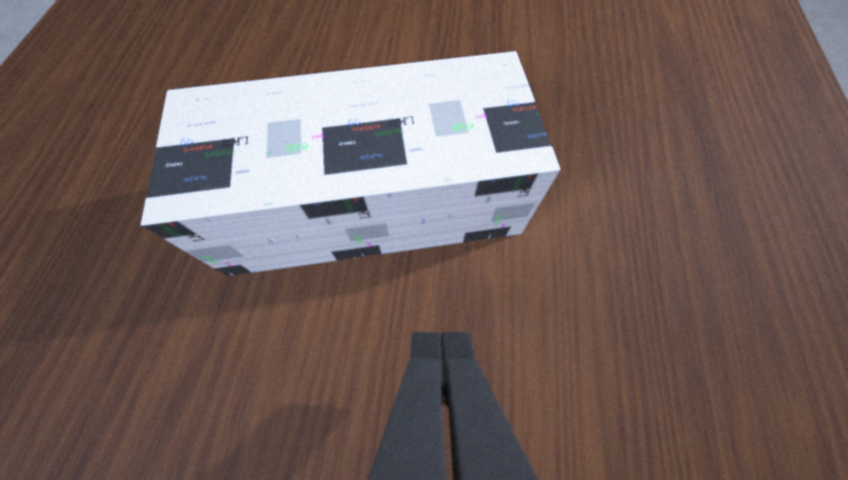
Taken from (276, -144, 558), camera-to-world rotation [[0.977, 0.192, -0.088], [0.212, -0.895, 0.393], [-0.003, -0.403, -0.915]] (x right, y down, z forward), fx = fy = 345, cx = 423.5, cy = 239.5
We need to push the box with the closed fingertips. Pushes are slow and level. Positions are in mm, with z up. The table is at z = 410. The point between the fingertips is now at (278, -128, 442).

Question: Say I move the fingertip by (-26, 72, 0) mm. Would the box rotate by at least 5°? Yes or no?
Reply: Yes

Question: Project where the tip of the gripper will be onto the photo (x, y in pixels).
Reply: (412, 151)

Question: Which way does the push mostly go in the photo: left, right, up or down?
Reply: up

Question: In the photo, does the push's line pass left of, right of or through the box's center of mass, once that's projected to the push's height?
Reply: Right of it

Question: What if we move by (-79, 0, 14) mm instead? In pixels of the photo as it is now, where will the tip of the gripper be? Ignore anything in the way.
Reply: (190, 279)
